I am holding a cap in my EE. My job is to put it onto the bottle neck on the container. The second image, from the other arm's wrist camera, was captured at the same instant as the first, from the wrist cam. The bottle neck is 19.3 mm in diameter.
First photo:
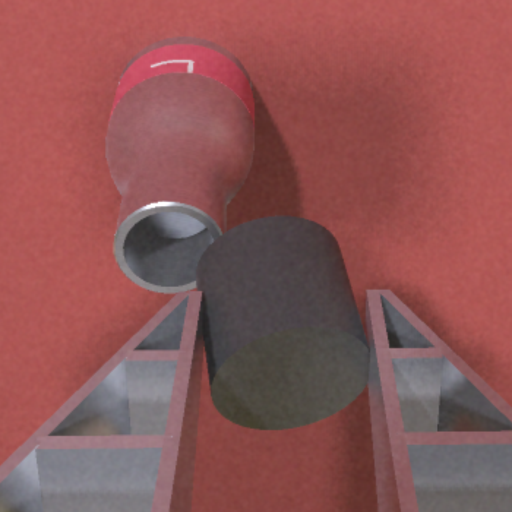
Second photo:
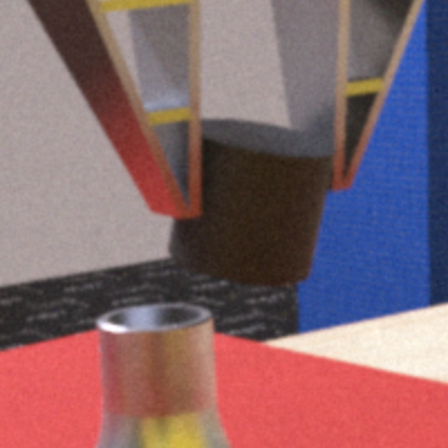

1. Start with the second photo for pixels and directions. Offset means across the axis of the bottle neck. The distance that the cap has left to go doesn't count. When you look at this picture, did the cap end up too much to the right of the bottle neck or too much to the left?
right
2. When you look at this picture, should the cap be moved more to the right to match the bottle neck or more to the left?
left
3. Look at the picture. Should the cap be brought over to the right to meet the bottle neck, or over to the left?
left
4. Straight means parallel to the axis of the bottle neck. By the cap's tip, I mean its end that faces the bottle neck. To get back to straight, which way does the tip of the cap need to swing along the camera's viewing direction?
Toward the camera
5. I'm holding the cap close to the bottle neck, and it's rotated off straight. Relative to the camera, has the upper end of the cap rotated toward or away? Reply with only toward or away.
toward
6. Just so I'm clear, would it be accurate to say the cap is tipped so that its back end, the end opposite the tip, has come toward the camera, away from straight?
Yes
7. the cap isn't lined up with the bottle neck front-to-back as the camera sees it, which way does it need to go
forward, toward the camera
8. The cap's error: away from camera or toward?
Away from the camera.
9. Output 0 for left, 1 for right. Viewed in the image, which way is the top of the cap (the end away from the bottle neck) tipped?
1
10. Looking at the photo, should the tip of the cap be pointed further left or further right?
It should be pointed further right.
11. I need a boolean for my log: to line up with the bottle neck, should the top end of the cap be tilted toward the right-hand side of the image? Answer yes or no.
no
